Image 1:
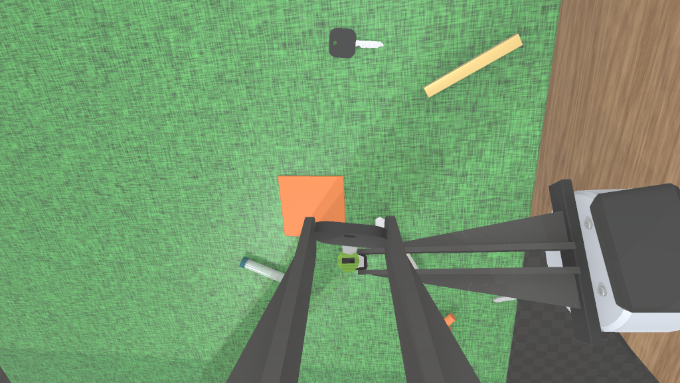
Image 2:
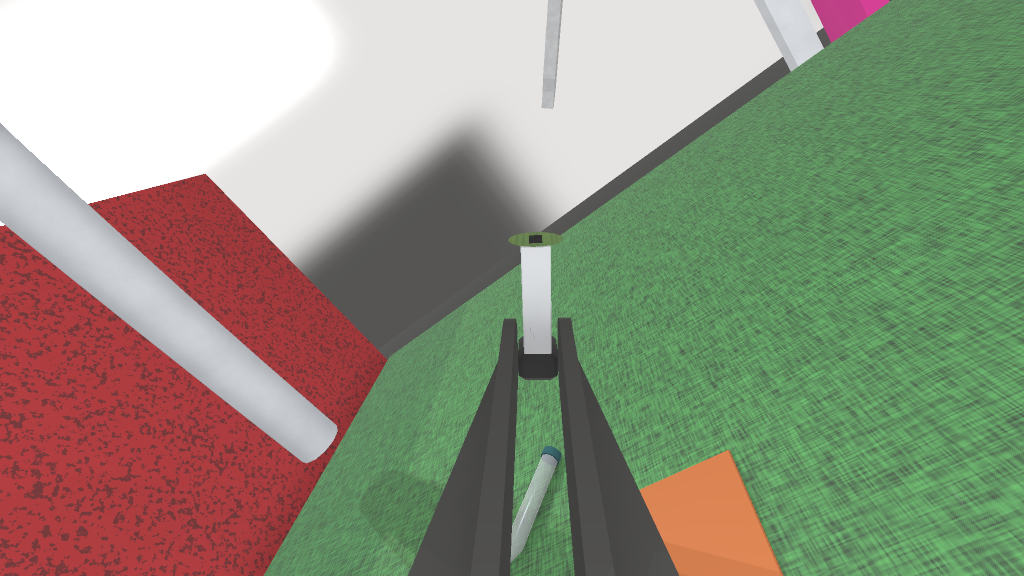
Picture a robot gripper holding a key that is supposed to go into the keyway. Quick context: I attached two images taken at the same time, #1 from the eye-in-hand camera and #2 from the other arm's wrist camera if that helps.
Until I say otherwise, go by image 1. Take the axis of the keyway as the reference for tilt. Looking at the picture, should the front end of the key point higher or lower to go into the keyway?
higher

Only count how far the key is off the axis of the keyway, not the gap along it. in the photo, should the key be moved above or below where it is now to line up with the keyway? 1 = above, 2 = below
2

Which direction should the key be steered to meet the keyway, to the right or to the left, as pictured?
It should be steered to the left.

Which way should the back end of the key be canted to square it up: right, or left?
It should be canted left.

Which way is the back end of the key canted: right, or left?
It's canted right.

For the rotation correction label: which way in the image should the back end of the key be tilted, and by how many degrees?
Left, 9°
